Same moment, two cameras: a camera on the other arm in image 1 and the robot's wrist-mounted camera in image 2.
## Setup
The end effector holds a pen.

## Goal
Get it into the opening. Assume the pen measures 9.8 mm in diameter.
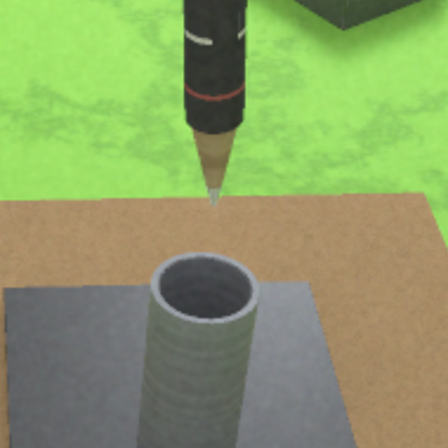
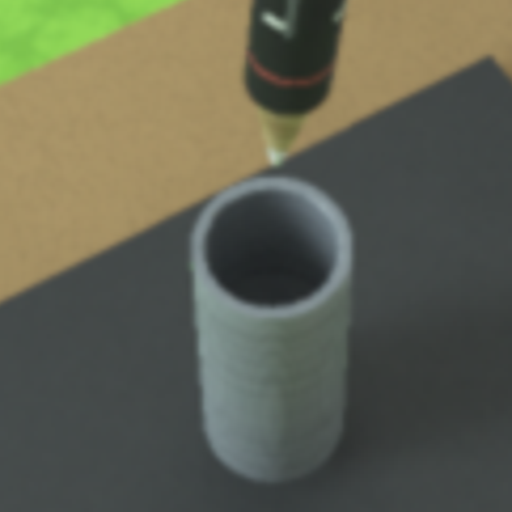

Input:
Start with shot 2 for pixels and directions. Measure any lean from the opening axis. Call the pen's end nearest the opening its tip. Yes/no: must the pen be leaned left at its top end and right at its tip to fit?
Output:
yes
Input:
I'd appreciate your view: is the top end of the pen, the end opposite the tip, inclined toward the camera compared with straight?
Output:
Yes
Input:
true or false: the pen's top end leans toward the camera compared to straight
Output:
true
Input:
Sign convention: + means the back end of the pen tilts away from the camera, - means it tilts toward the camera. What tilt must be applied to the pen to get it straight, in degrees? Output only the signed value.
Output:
+4
